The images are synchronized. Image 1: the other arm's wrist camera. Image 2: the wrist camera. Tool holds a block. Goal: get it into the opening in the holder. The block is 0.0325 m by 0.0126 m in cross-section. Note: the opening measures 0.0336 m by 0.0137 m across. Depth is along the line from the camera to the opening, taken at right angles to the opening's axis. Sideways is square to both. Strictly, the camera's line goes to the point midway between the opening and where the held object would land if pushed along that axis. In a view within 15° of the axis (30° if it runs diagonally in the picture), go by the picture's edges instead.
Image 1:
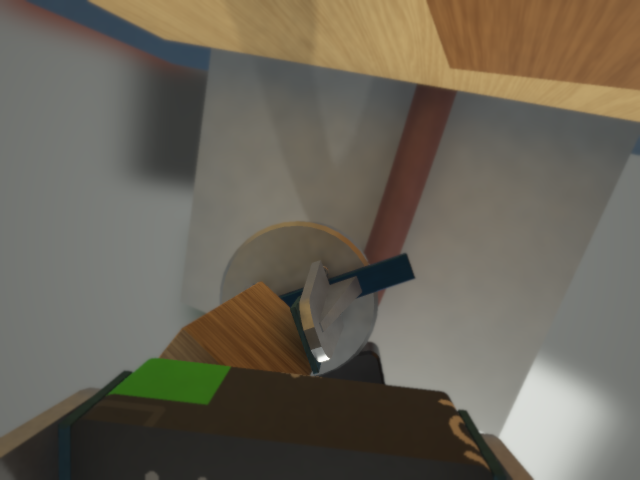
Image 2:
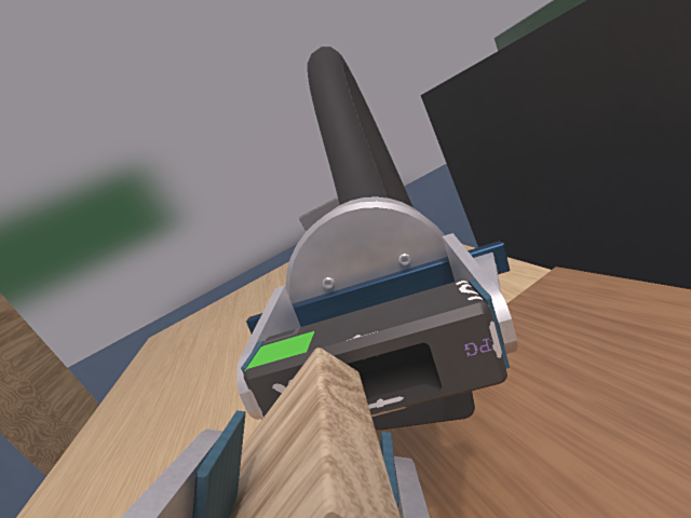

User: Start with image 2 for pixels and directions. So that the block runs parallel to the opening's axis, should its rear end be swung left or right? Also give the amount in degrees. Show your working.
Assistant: Leading end at [298, 412]
20 mm back along its center line: [296, 478]
If it were straight, that would be at [276, 483]
The difference has a component of 19.0 px right
At about 5.48 px/mm, that's 19.0 / 5.48 = 3.5 mm
Its rear end leans asin(3.5 / 20) = 10° that way, so its leading end points left
Answer: 10 deg left
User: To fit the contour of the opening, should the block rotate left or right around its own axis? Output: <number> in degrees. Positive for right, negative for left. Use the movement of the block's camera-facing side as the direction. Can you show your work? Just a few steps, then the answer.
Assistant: Across its leading end, its midline runs from [278, 400] to [319, 424]
Matched to the opening, that would run from [290, 391] to [307, 432]
So it's rolled about 34° left
Answer: 34
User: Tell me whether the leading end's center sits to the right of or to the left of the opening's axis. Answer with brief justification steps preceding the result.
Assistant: Leading end at [298, 412], opening at [369, 384]
Gap along the axis ≈ 5.1 mm
Pushed straight in, it lands at [303, 399]
Its miss has a component of 62.4 px left
Scale that way ≈ 4.02 px/mm
Offset = 62.4 / 4.02 = 15.5 mm
Answer: Left
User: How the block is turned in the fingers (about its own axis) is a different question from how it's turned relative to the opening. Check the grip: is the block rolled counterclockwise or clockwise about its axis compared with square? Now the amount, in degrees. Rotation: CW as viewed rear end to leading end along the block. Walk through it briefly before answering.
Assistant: Across its leading end, its midline runs from [278, 400] to [319, 424]
Square in the fingers, that would run from [273, 411] to [323, 413]
So it's rolled about 29° clockwise
Answer: 29 deg clockwise
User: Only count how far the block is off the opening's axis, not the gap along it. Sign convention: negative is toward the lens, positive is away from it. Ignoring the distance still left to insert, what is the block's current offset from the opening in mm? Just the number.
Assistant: 7.7
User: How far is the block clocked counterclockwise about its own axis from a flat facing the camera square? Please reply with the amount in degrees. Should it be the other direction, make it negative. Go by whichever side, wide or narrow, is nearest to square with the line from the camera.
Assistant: -33
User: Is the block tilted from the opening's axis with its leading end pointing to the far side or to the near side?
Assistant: Far side
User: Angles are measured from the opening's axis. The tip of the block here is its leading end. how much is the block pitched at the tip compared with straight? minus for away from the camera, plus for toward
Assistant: -4°
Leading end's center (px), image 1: [218, 392]
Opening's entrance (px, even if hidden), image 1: [289, 413]
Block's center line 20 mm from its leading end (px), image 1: [255, 352]
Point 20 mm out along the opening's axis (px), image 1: [300, 365]
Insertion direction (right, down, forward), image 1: [-0.02, 0.15, -0.99]
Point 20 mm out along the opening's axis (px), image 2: [367, 443]
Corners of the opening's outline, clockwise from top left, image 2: [296, 377], [428, 341], [443, 390], [315, 423]
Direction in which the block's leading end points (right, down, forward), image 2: [-0.14, -0.18, 0.97]
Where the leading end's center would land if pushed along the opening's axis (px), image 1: [209, 406]
